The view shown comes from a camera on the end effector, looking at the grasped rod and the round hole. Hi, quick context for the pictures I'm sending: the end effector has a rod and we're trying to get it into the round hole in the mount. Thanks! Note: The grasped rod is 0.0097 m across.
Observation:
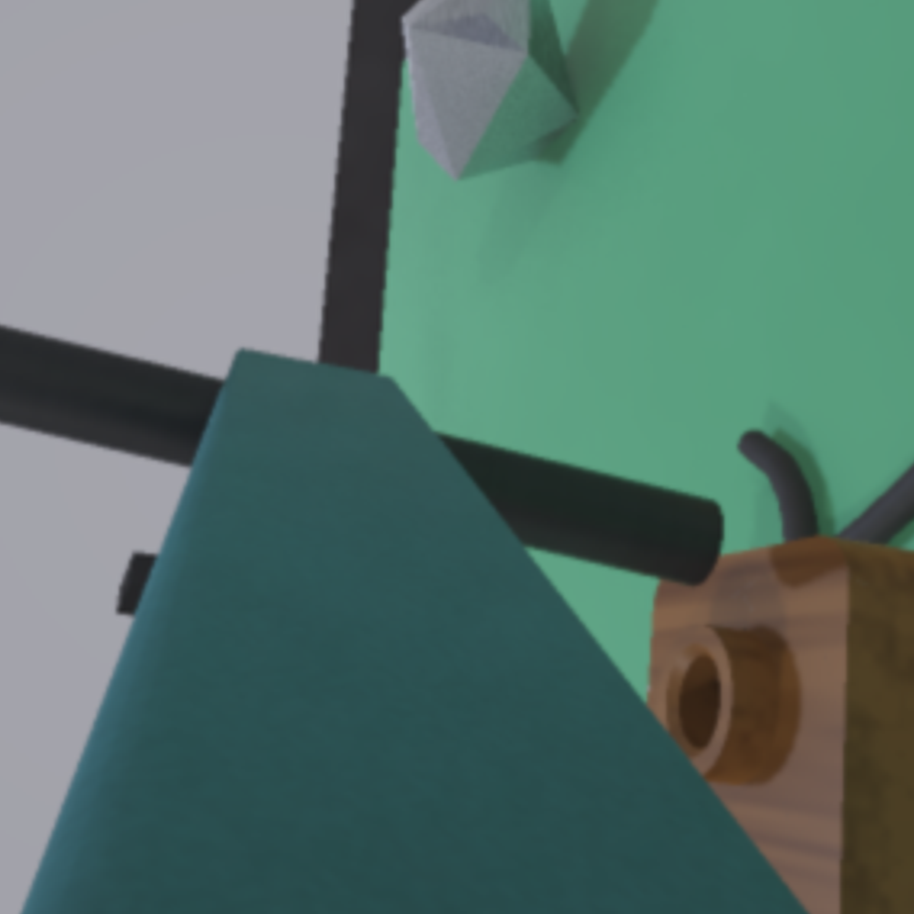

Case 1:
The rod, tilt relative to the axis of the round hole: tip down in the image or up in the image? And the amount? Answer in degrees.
down, 4 degrees
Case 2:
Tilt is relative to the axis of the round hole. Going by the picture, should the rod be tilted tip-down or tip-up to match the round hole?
tip-up
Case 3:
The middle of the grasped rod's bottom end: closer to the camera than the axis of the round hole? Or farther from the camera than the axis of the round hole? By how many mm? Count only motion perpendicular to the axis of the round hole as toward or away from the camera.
closer, 2 mm
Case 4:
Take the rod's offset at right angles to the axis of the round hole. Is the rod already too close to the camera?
Yes
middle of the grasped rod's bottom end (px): (700, 542)
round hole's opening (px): (692, 700)
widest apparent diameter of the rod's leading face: 90 px
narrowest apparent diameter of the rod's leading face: 42 px
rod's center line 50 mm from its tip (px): (250, 434)
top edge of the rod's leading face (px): (708, 498)
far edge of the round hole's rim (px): (670, 694)
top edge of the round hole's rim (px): (697, 653)
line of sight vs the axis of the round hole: 63 degrees
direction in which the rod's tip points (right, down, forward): [0.96, 0.23, 0.12]
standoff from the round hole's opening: 2 mm
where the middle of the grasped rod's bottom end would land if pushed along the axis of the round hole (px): (720, 545)
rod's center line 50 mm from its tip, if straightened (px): (243, 470)
